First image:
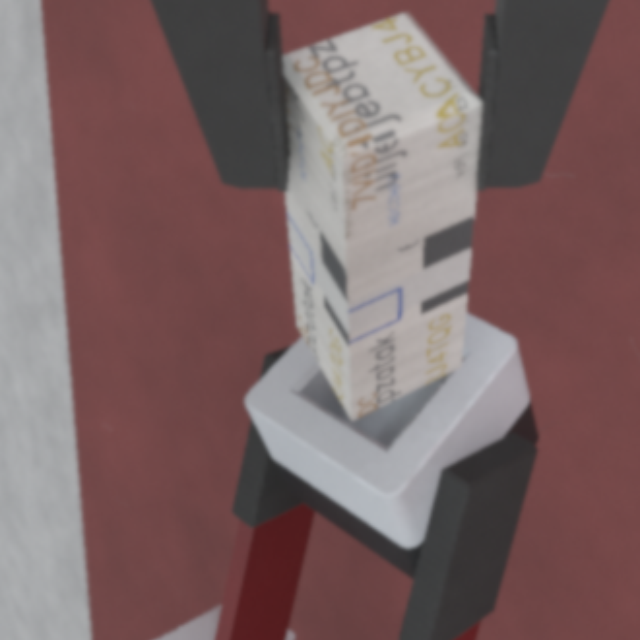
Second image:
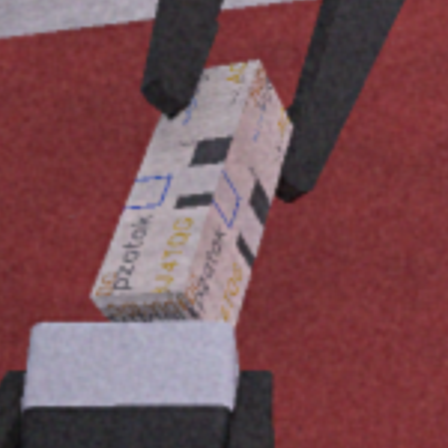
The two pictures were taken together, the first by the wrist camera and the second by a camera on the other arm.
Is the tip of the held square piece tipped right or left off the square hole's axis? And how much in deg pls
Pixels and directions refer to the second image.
Left, 13.0°

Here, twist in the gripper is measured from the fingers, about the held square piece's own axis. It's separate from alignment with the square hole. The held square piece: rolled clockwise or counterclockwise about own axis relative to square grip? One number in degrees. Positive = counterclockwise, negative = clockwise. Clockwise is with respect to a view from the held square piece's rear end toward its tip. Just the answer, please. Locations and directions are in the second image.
+28.1

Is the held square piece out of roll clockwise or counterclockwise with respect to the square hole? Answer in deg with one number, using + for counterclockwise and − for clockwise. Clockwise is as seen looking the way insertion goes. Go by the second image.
-21.7

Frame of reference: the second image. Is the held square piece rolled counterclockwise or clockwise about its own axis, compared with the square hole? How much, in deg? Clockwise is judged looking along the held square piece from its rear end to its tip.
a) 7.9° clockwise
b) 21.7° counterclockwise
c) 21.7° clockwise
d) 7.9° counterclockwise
c

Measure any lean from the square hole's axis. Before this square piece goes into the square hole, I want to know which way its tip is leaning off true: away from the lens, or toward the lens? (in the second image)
Toward the lens

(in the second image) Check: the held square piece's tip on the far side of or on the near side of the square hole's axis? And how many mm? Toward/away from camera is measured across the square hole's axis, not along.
Near side, 0.6 mm
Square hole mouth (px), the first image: [380, 370]
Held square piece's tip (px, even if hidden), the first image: [378, 351]
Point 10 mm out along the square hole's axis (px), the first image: [364, 327]
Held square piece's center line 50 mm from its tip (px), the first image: [377, 94]
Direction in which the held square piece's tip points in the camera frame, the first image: [-0.05, 0.71, 0.70]
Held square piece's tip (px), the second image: [157, 331]
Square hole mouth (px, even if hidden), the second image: [144, 367]
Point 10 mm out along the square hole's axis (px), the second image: [148, 311]
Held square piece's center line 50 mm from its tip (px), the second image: [233, 109]
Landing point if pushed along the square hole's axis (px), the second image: [155, 366]
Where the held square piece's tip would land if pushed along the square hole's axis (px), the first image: [388, 377]
